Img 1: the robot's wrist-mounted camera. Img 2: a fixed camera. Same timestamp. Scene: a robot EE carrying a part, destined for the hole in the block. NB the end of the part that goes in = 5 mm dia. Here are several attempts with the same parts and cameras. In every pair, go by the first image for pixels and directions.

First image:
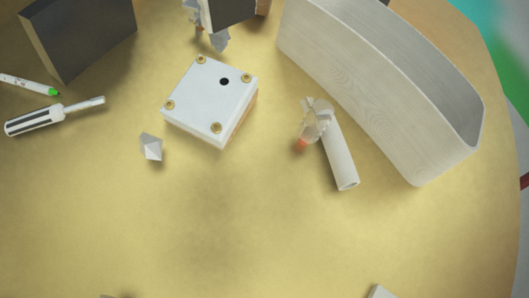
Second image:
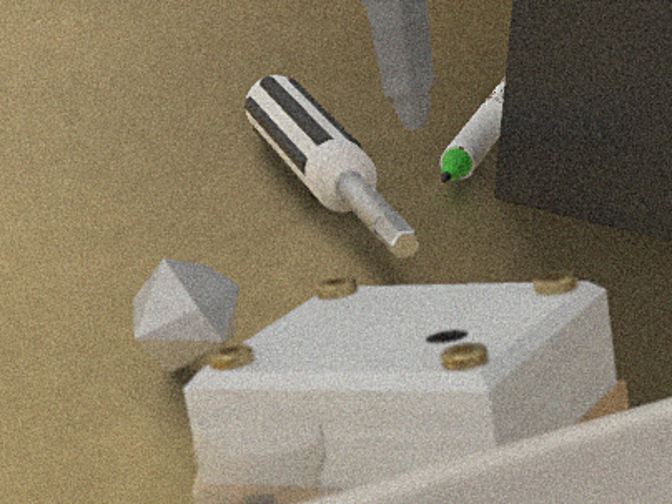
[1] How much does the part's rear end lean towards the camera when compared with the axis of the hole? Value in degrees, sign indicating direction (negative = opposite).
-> 0
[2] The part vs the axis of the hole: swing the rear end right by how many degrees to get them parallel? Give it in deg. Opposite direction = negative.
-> 0

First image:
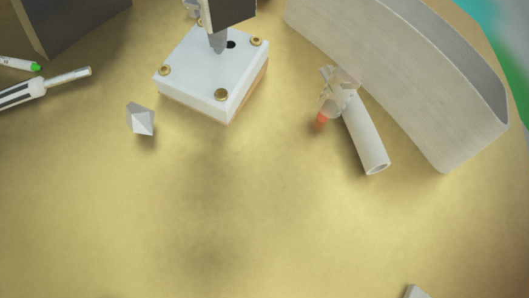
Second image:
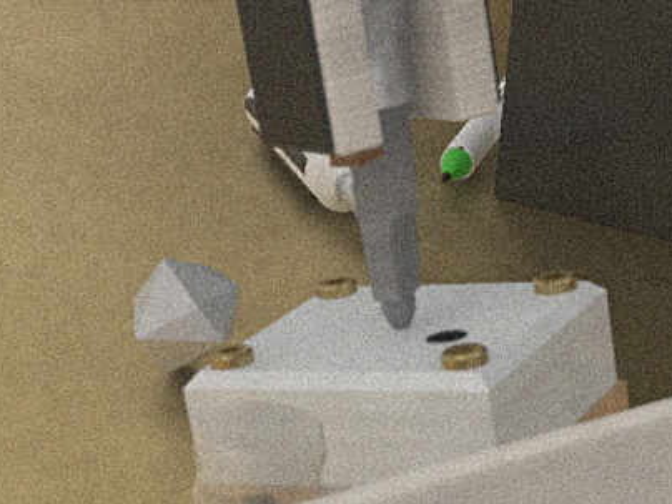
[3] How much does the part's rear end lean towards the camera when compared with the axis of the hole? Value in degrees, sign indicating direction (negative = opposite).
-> -2
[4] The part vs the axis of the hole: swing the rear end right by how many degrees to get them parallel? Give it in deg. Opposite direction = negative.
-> -1
